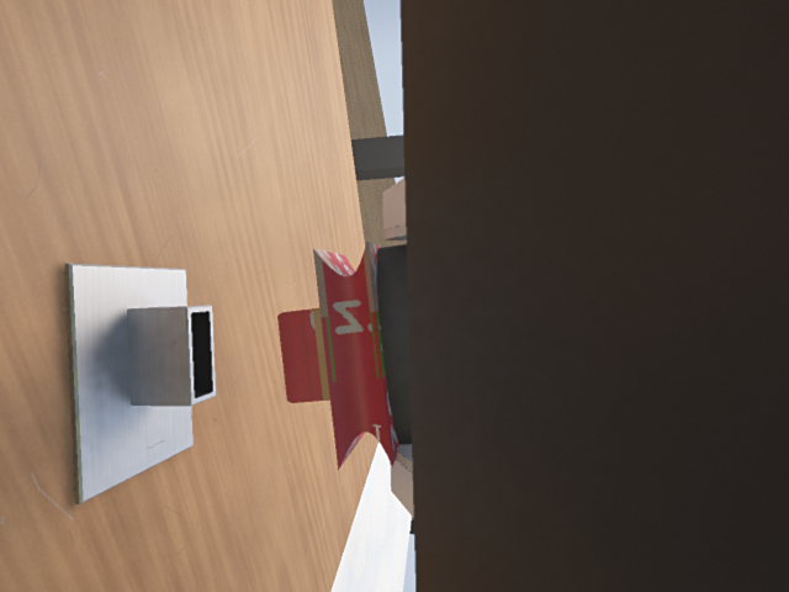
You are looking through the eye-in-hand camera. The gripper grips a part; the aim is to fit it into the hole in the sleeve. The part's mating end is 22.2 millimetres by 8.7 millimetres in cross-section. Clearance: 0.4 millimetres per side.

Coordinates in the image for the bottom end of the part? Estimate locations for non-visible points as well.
[287, 356]

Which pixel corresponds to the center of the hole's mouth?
[202, 353]

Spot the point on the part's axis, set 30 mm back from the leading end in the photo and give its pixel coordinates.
[406, 344]

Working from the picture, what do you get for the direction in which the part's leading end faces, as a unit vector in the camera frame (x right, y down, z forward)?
[-0.98, 0.11, 0.14]

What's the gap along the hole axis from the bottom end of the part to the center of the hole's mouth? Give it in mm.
28 mm

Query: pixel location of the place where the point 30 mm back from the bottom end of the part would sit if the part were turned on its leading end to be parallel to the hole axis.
[406, 355]

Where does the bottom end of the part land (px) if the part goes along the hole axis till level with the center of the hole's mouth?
[188, 357]

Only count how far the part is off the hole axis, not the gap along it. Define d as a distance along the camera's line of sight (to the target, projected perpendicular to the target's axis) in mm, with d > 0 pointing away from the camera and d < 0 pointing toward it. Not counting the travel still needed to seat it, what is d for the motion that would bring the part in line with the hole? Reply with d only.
7

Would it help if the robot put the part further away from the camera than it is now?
Yes

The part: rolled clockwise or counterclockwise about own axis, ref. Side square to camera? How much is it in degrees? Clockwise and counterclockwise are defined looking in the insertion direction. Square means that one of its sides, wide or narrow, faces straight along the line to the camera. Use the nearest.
counterclockwise, 6°

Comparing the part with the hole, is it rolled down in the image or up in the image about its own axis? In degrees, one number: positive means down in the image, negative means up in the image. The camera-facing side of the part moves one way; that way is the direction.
0

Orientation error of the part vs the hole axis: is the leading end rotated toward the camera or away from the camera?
toward

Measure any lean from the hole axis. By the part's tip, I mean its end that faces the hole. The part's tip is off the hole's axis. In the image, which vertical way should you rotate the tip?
Up

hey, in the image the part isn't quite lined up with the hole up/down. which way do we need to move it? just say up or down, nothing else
up

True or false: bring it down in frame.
False
